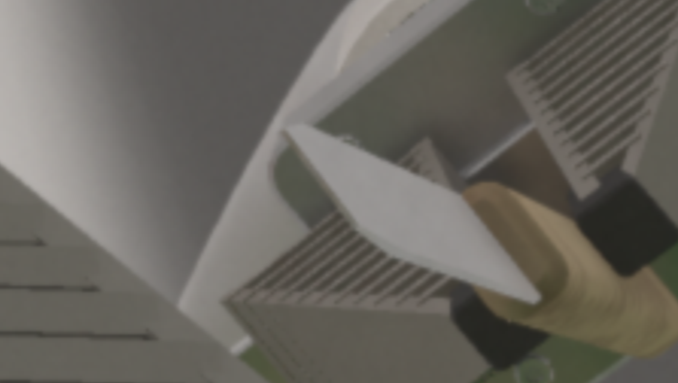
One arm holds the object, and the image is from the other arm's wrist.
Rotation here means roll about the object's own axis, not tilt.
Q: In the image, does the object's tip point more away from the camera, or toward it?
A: Toward
